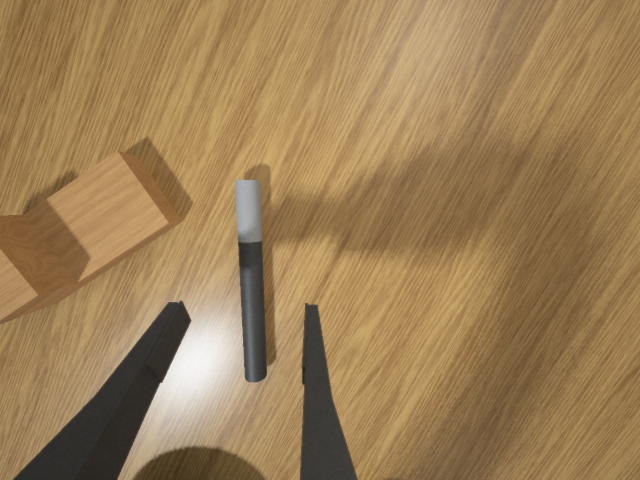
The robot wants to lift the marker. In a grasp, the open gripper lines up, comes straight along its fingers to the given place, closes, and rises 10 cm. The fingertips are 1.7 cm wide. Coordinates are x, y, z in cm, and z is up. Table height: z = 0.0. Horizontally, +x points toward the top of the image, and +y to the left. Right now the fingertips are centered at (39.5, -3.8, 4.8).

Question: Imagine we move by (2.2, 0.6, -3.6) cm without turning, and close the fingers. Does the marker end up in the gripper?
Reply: Yes

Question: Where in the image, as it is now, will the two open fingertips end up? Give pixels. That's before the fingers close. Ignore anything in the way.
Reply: (203, 257) and (298, 259)

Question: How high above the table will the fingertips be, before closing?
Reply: 1.2 cm
